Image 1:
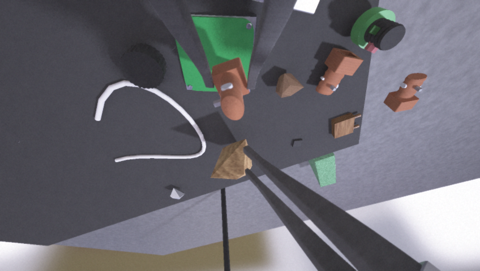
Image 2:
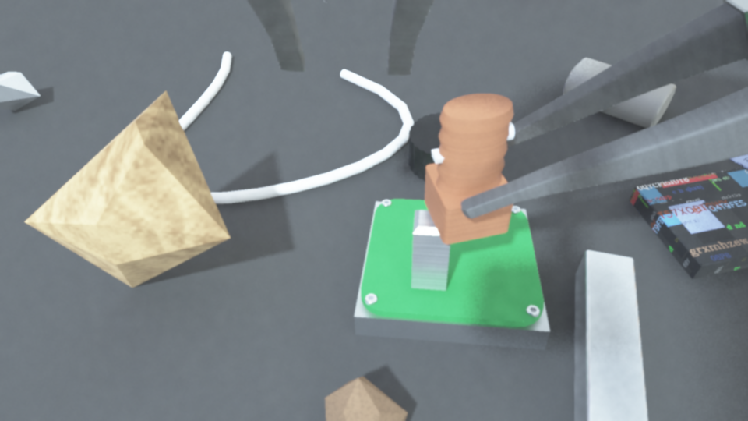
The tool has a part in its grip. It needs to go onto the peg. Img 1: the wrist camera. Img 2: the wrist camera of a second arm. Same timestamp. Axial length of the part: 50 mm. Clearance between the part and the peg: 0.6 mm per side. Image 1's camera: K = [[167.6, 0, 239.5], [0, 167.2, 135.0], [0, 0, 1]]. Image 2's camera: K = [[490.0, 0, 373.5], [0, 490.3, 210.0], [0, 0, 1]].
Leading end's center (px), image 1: (230, 74)
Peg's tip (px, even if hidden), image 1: (231, 86)
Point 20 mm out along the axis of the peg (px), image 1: (230, 97)
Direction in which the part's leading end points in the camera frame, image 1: [-0.07, -0.74, 0.67]
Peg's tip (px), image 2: (432, 218)
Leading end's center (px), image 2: (464, 215)
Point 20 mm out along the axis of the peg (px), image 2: (435, 178)
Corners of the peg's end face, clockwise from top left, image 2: (419, 209), (446, 211), (446, 228), (418, 226)
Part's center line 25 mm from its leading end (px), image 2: (470, 166)
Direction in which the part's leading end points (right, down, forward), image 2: [0.04, 0.72, 0.69]
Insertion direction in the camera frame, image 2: [0.03, 0.78, 0.62]
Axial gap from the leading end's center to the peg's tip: 0.17 cm
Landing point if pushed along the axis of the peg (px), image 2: (464, 219)
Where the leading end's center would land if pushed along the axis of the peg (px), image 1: (230, 74)
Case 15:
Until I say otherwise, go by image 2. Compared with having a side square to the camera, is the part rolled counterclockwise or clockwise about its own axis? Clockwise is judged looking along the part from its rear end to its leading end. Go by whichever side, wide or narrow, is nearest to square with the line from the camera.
Counterclockwise
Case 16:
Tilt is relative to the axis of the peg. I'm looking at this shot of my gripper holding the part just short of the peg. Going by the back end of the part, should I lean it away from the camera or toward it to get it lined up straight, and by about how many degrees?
Away from the camera, 6°
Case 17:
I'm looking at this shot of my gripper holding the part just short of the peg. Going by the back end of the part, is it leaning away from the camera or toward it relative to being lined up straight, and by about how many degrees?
Toward the camera, 6°
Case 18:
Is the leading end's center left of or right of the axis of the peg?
Right
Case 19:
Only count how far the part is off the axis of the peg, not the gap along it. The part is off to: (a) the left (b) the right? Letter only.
b
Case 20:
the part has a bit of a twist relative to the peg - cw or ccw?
ccw
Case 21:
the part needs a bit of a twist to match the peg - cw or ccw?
cw
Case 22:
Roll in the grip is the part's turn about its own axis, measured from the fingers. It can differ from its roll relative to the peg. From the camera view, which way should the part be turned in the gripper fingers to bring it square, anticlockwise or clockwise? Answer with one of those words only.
clockwise
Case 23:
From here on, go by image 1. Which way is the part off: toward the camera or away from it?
Toward the camera, 12.4 mm.
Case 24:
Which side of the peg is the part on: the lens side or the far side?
the lens side
